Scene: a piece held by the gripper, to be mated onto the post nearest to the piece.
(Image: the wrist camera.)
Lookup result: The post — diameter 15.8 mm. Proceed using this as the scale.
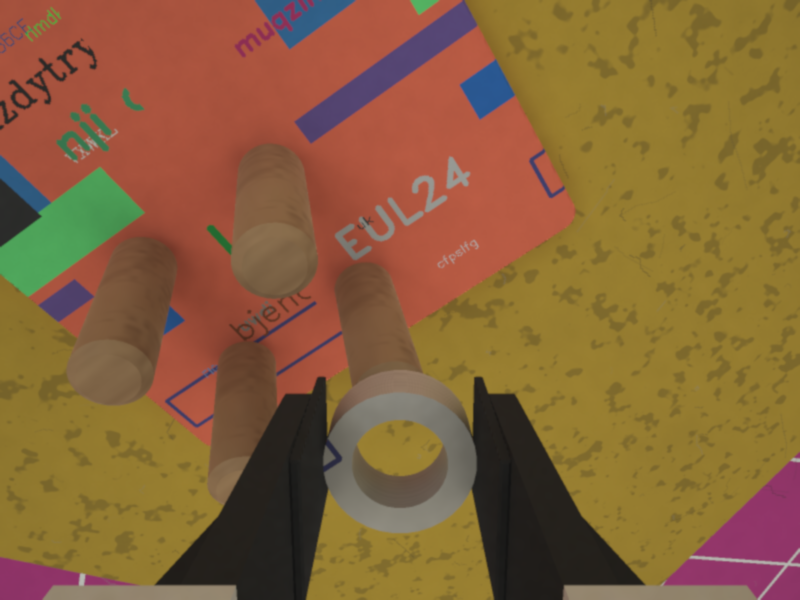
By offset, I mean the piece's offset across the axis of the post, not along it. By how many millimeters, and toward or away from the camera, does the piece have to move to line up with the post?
1.6 mm toward the camera.
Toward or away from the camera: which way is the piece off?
Away from the camera
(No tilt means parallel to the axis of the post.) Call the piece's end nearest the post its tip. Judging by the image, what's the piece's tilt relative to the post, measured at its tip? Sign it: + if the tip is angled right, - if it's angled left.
6.0°
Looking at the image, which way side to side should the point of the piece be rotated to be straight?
Left
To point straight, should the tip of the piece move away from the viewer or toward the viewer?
toward
